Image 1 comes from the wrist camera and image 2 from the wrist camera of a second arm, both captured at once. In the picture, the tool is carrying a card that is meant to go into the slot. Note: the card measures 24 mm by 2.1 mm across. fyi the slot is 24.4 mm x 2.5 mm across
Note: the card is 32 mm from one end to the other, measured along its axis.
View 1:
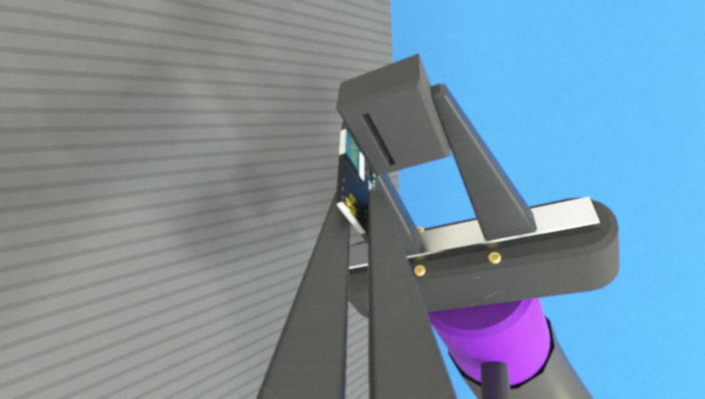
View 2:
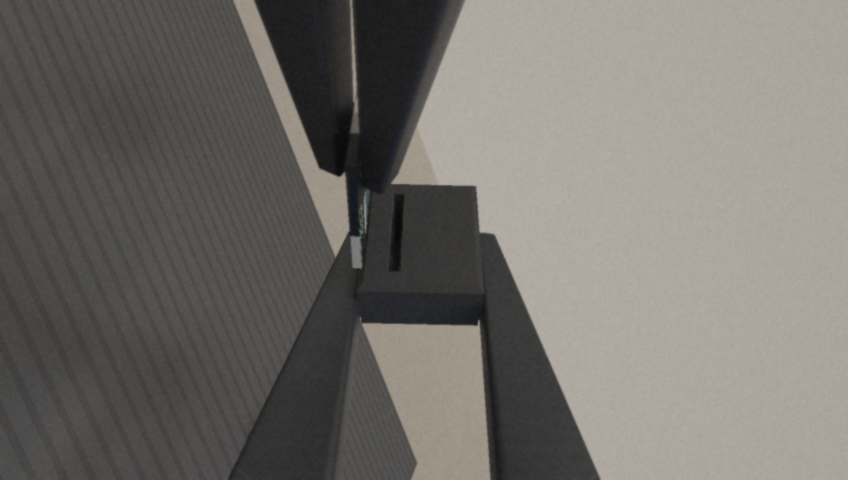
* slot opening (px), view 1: (379, 141)
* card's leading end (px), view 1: (358, 154)
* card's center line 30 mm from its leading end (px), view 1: (357, 221)
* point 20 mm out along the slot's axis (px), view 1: (376, 183)
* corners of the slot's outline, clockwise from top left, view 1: (361, 115), (368, 113), (395, 164), (388, 166)
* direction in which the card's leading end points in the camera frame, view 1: [0.02, -0.75, 0.66]
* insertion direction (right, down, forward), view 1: [0.08, -0.75, 0.66]
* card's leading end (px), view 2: (361, 226)
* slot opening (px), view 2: (396, 229)
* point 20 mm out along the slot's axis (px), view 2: (394, 168)
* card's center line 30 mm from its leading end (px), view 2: (357, 128)
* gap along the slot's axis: 2.1 mm
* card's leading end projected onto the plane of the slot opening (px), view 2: (362, 232)
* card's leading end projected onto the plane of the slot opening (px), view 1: (358, 150)
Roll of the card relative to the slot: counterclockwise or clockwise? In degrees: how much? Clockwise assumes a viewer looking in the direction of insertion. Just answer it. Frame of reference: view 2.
0 deg
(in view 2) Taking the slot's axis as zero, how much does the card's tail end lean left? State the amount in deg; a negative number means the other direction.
-3
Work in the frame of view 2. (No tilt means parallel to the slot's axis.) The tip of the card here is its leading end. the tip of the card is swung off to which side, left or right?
left
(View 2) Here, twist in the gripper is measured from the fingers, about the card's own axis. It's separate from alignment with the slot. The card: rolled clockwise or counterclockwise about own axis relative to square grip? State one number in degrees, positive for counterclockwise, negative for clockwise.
+26
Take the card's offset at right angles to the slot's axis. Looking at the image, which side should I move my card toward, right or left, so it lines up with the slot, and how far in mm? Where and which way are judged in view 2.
Right, 8.3 mm
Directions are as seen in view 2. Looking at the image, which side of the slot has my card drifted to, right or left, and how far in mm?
Left, 8.3 mm
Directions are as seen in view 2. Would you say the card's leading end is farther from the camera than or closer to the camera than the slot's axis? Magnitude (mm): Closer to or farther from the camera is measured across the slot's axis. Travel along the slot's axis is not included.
0.0 mm
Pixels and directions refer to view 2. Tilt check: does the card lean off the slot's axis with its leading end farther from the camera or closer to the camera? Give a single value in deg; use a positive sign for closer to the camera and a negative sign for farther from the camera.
-2
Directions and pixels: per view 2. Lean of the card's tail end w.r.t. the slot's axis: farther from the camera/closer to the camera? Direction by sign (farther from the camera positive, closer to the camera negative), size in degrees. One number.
-2
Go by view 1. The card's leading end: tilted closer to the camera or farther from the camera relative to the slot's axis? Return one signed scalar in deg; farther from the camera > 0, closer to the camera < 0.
0
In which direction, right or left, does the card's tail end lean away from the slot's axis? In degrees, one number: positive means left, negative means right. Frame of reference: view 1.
-4
